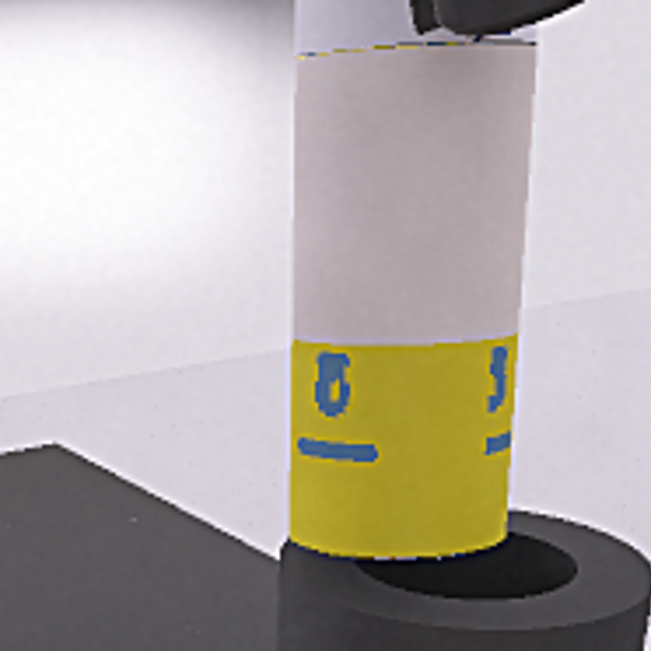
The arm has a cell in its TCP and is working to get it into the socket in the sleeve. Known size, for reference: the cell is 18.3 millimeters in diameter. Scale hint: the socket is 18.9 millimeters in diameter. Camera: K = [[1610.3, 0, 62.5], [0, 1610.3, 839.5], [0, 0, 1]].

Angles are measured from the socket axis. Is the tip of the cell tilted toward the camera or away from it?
toward
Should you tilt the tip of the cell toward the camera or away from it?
away
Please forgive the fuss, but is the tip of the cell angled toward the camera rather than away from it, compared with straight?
Yes
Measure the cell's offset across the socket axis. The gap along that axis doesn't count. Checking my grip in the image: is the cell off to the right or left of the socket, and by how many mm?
Left, 6 mm
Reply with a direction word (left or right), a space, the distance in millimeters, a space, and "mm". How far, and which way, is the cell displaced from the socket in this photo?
left 6 mm
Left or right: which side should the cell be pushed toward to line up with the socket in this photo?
right
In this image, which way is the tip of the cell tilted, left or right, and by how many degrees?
Right, 3 degrees
